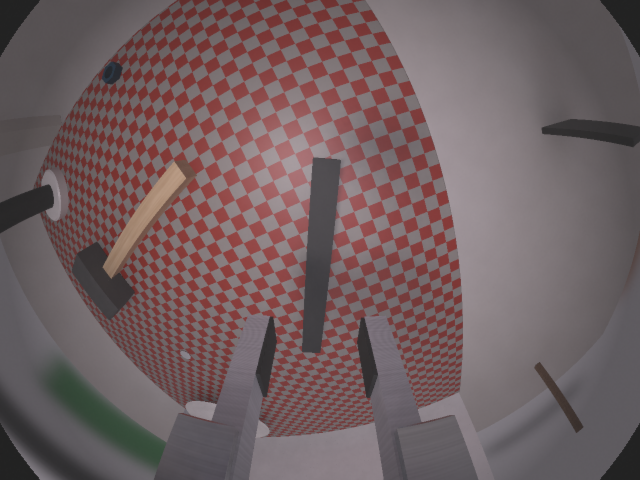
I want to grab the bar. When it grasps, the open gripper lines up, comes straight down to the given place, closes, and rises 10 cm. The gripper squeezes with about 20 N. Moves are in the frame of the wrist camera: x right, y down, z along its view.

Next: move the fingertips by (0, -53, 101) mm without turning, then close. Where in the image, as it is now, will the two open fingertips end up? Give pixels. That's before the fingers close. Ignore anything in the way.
(294, 234) and (341, 235)

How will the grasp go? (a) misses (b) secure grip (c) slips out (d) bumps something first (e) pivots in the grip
b
